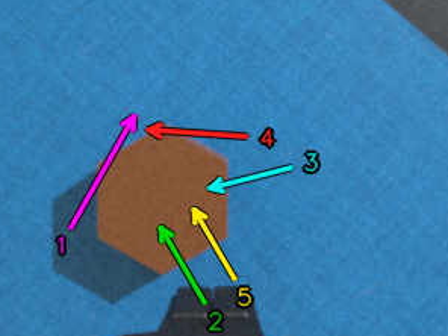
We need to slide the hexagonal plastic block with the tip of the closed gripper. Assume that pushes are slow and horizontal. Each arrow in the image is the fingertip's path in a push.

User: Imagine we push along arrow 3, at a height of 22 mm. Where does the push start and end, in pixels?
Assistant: From (291, 167) to (209, 188)

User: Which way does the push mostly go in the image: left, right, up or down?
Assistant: left

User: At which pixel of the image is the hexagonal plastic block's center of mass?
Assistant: (165, 196)

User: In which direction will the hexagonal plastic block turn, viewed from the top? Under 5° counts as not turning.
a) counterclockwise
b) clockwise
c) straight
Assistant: c
